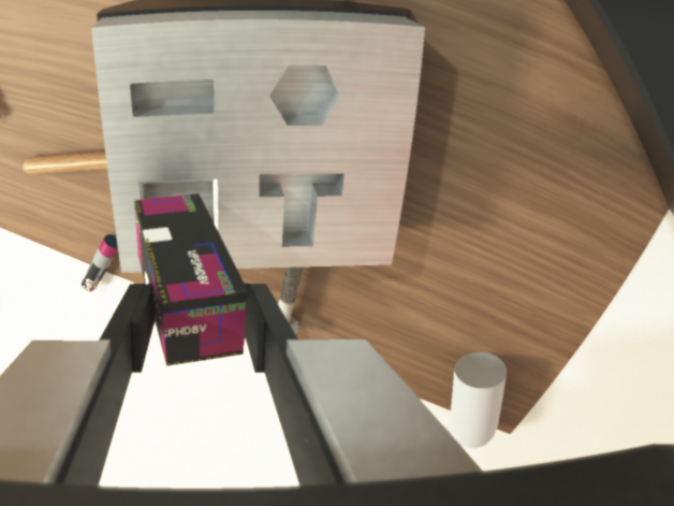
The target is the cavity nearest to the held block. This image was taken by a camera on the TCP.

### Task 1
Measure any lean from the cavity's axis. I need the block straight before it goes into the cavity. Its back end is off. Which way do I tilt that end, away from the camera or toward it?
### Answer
Away from the camera.
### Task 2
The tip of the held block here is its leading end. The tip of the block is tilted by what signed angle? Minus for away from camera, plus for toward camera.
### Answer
-2°
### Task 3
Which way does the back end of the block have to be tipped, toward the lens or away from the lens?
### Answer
Away from the lens
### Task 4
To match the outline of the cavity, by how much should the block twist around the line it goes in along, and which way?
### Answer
Anticlockwise, 2°.
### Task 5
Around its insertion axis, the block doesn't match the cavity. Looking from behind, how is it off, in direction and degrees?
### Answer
Clockwise by 2°
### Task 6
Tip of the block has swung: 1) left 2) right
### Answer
1
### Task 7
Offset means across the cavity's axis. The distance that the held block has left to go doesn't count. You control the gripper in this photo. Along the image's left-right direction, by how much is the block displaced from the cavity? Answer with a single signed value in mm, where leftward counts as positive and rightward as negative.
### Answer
+4.0 mm
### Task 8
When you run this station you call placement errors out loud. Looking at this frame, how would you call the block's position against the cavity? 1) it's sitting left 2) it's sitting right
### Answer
1
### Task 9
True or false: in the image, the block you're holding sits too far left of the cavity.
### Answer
True
